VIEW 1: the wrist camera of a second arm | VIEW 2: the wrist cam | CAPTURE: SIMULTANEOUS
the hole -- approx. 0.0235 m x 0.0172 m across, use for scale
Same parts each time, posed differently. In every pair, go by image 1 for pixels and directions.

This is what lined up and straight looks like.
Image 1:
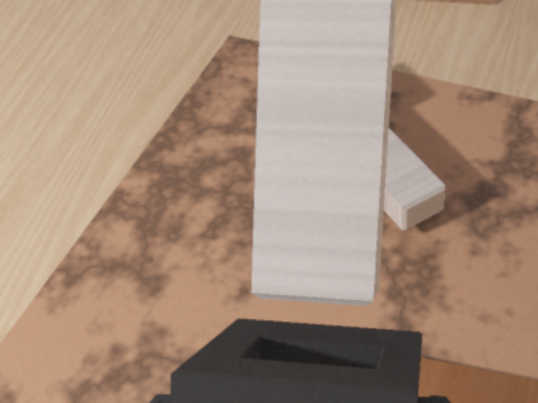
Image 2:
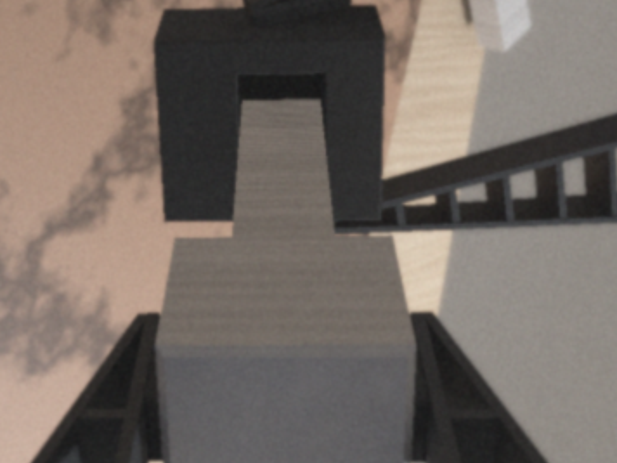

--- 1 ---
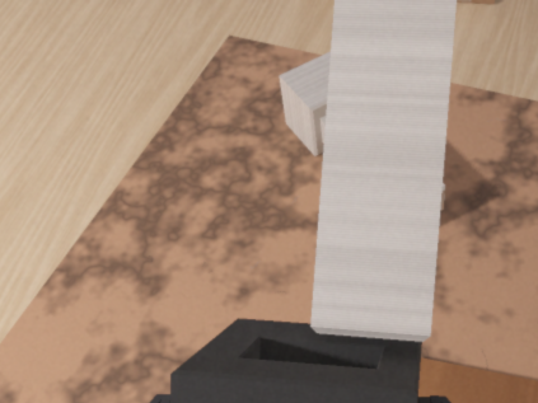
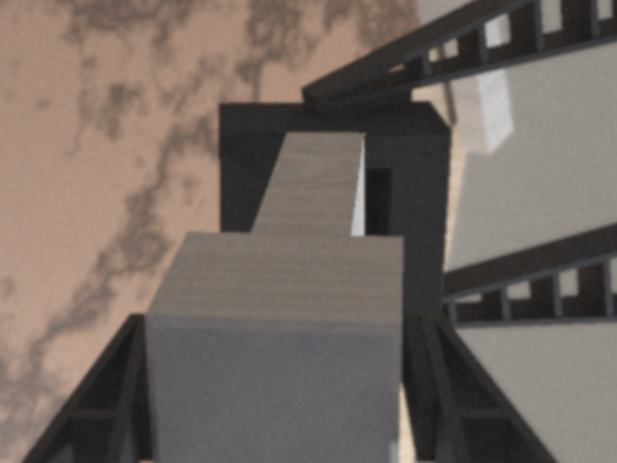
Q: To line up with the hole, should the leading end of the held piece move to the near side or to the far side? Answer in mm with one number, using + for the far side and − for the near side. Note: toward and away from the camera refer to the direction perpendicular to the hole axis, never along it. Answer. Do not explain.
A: -3.3
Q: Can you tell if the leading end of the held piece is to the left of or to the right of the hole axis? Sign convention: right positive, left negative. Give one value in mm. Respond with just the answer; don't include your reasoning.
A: 10.1
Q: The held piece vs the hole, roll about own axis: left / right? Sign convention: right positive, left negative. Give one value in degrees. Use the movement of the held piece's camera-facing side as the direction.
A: 1
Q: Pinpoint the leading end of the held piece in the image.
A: (371, 335)
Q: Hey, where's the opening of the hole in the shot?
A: (314, 351)

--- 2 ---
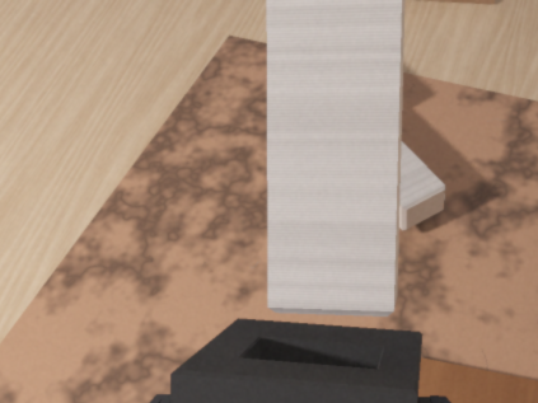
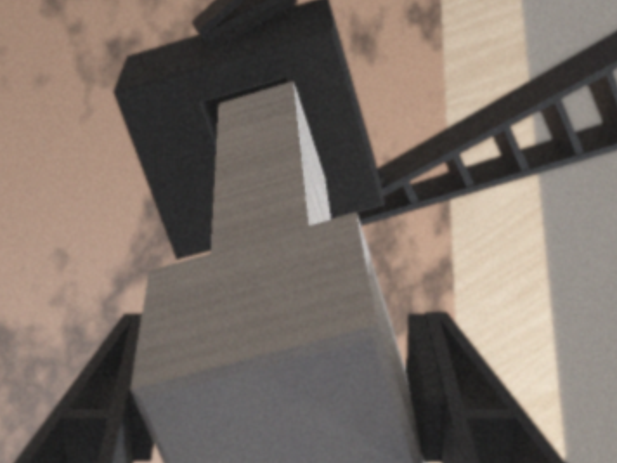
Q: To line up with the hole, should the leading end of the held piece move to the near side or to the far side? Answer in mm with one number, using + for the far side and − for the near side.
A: 4.0
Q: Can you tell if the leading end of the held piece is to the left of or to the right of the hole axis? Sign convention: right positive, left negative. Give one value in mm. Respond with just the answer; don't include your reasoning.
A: 3.2
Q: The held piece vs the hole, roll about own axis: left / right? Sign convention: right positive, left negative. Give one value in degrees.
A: 0
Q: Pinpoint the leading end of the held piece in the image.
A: (334, 307)
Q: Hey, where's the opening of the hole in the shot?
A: (314, 351)

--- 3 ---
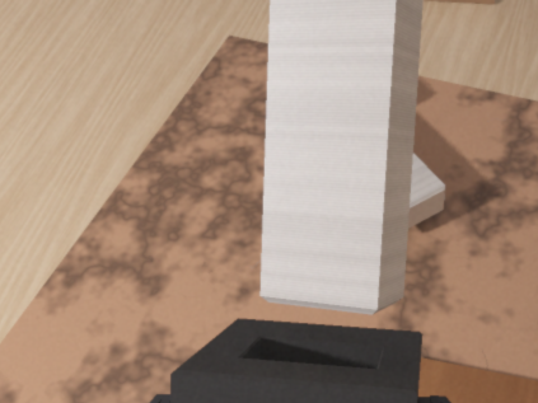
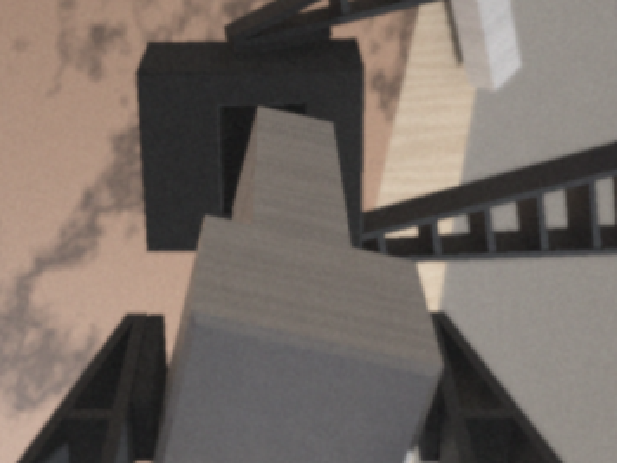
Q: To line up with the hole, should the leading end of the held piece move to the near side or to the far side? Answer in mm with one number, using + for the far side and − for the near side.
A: 4.4
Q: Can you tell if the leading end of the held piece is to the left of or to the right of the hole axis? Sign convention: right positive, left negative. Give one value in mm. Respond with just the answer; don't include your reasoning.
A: 2.8
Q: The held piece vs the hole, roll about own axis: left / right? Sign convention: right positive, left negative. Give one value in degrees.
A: -14
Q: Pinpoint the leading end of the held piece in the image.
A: (332, 302)
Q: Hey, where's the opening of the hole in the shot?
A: (314, 351)

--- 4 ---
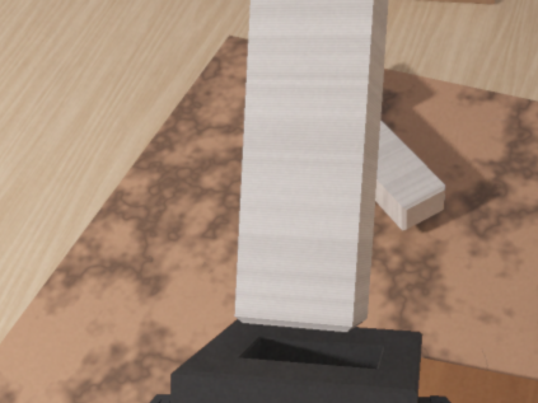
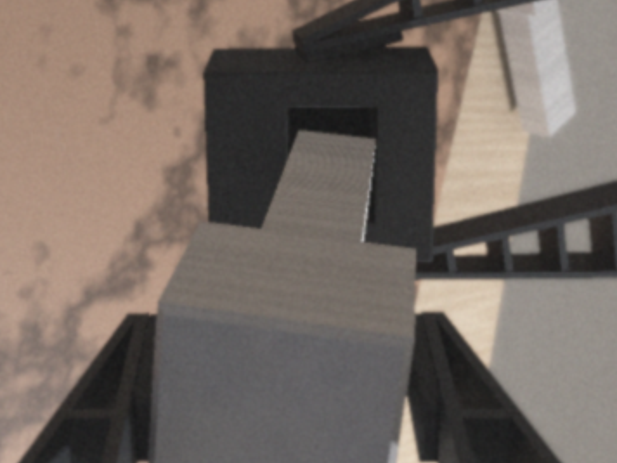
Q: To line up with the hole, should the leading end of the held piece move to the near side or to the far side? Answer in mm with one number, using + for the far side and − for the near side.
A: -0.3
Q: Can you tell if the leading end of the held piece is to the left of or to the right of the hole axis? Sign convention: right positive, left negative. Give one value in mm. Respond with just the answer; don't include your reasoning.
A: -2.4
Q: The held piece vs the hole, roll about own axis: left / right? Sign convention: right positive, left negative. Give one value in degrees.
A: -6
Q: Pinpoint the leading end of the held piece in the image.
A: (302, 323)
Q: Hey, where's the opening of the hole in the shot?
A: (314, 351)

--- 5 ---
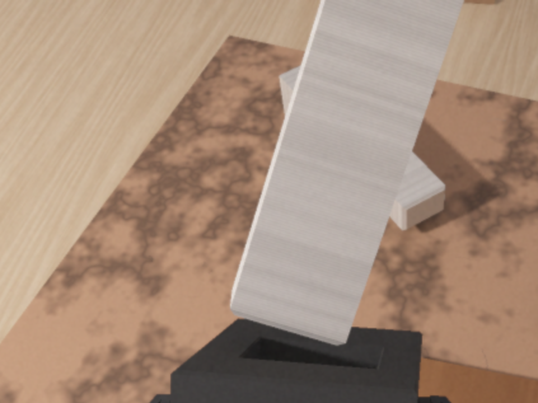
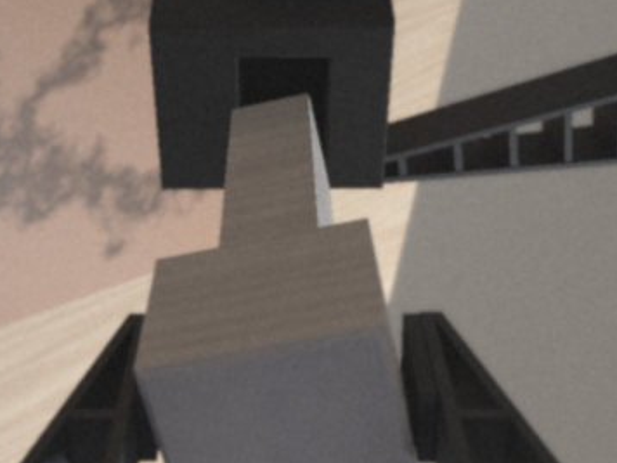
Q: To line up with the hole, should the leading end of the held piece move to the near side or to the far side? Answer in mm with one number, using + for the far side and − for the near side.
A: -1.1
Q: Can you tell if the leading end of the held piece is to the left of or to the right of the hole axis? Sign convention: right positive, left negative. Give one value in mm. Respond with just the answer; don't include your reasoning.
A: -5.6
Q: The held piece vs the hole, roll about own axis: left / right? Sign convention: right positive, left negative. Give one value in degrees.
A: 13
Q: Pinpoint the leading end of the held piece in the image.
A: (284, 321)
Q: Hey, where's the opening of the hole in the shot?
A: (314, 351)
